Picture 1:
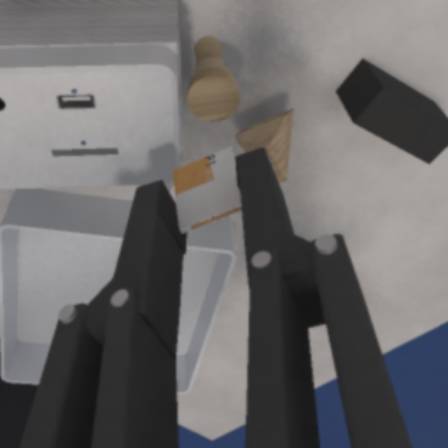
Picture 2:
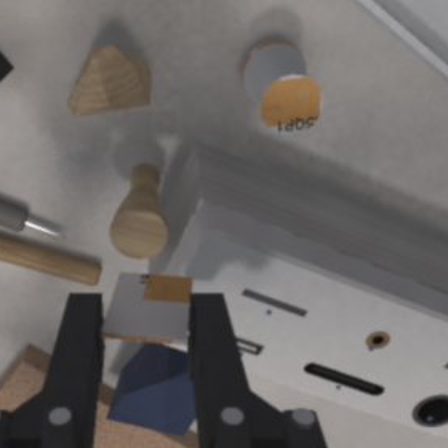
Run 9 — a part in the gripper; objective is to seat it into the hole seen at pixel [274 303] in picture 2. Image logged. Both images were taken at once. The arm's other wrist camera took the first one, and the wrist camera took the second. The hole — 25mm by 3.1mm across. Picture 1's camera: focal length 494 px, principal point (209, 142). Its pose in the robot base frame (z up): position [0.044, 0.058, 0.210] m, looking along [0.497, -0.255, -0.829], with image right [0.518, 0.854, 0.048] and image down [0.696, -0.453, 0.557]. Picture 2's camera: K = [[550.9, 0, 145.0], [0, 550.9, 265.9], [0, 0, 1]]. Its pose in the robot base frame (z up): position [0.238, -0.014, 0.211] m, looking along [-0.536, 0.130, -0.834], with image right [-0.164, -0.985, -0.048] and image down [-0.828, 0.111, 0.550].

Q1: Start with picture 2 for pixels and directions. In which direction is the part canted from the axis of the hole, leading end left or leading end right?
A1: right
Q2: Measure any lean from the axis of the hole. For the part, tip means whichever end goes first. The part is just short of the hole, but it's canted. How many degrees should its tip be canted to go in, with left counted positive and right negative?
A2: +4.6°
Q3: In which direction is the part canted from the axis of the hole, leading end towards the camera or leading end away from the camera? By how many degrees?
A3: away, 2.2°
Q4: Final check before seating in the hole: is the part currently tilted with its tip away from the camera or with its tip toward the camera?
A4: It is tilted with its tip 2.2° away from the camera.
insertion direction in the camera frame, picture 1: [-0.05, -0.56, 0.83]
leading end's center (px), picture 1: (202, 160)
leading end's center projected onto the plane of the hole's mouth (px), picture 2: (157, 262)
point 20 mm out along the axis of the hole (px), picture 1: (75, 185)
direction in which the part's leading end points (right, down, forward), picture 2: [0.13, -0.52, 0.84]
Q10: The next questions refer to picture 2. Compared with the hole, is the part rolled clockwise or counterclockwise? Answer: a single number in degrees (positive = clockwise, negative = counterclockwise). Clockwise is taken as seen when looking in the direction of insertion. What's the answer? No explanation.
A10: -21.6
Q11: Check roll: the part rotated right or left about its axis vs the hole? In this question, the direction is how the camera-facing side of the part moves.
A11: left
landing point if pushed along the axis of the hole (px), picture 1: (202, 147)
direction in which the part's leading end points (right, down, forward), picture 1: [-0.14, -0.54, 0.83]
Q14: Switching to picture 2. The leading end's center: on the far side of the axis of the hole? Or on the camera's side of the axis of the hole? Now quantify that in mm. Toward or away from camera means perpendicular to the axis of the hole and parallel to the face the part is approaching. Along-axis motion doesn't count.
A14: camera's side, 22.0 mm
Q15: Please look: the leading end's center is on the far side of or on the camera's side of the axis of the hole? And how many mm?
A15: camera's side, 22.0 mm
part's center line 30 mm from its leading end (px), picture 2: (143, 334)
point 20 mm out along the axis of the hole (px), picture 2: (284, 340)
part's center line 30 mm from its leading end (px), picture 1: (214, 214)
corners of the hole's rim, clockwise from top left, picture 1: (51, 149), (117, 147), (118, 154), (52, 156)
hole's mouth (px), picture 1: (85, 152)
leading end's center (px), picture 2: (156, 276)
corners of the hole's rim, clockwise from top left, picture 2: (245, 288), (308, 311), (303, 317), (240, 294)
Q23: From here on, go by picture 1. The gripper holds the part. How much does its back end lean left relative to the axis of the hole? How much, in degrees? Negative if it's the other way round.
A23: -4.9
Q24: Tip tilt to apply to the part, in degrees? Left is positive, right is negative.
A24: -4.9°
